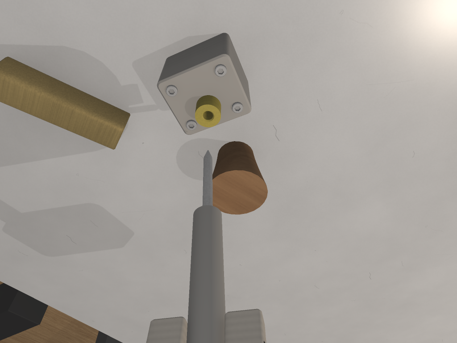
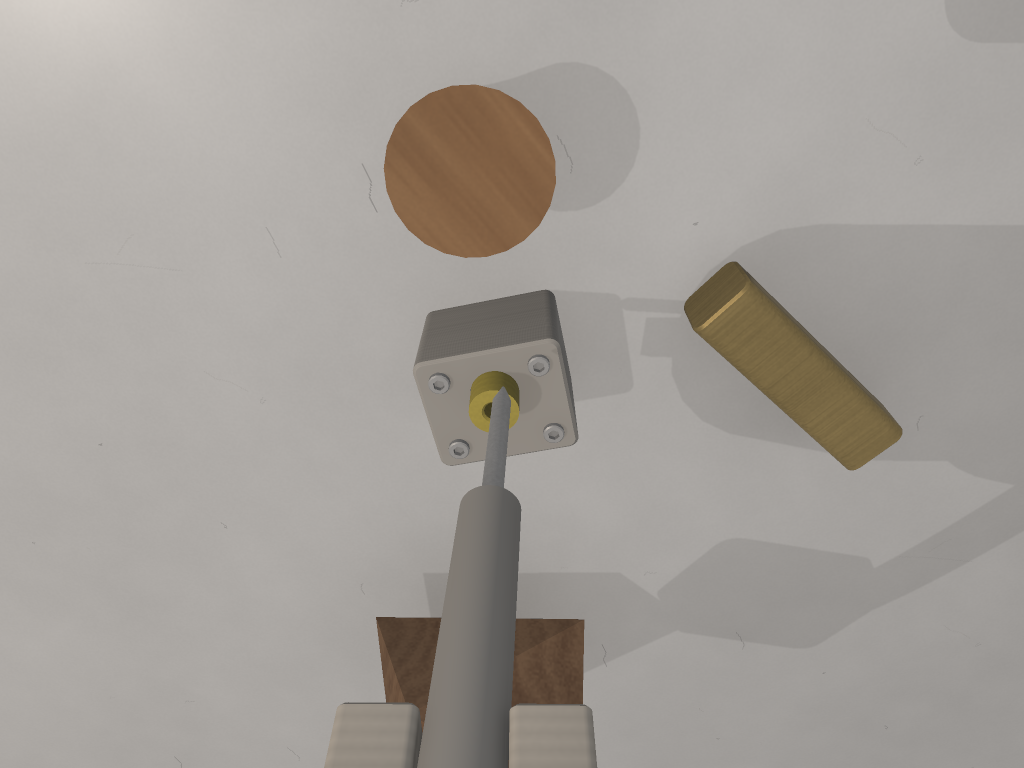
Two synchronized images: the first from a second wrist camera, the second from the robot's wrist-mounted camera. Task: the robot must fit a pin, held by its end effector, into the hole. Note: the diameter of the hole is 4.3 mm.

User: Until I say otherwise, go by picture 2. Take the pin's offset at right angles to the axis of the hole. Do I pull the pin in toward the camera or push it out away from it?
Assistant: Push it out away from the camera, 12 mm.

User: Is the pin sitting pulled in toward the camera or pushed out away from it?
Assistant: Pulled in toward the camera, 12 mm.

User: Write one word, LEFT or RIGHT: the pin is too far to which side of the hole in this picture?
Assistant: RIGHT

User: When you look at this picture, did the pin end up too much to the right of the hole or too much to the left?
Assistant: right
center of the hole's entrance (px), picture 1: [207, 116]
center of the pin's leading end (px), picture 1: [208, 150]
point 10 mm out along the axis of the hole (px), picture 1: [206, 128]
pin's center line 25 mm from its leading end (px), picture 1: [207, 190]
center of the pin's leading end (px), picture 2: [503, 387]
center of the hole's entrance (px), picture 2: [493, 412]
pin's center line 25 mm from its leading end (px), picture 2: [495, 461]
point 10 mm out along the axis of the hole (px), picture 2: [492, 438]
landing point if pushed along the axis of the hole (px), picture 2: [504, 366]
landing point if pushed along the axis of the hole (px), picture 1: [208, 139]
